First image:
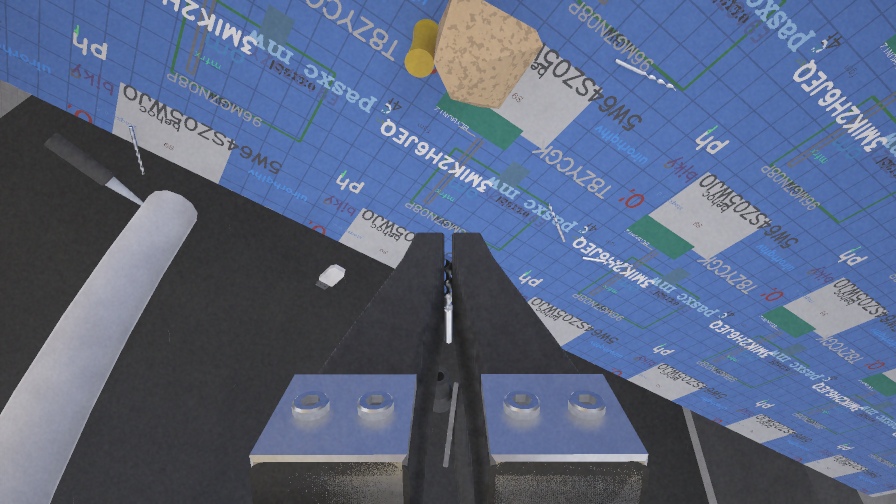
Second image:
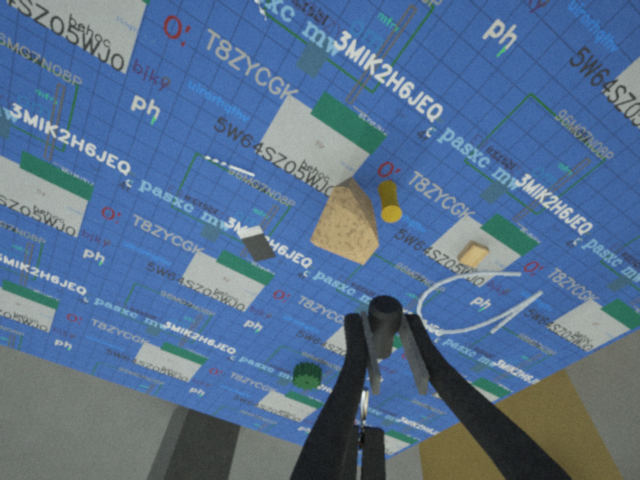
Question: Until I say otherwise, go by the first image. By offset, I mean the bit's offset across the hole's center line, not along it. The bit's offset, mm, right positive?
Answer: 4 mm
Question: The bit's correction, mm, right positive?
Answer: -4 mm
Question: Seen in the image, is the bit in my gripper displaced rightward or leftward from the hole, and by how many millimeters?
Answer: Rightward, 4 mm
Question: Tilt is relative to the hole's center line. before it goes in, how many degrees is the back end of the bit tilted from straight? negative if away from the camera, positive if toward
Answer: +3°
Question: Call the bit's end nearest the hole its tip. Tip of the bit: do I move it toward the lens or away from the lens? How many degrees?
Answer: Toward the lens, 3°
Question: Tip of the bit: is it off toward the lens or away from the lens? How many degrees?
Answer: Away from the lens, 3°
